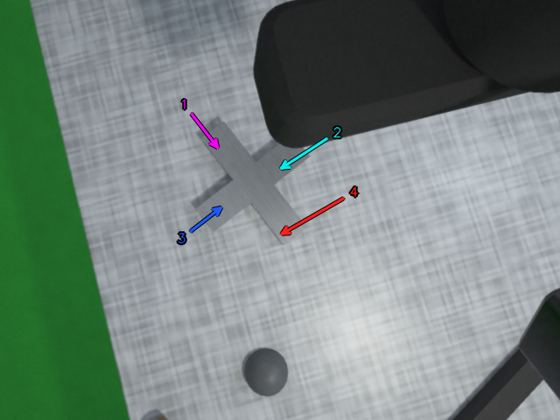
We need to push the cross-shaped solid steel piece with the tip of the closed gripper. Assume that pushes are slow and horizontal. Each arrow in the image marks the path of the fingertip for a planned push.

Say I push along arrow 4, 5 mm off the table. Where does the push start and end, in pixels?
From (343, 198) to (282, 233)

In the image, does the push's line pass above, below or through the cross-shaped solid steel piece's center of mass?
Below it

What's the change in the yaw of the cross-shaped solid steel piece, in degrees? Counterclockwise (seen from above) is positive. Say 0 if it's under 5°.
-22
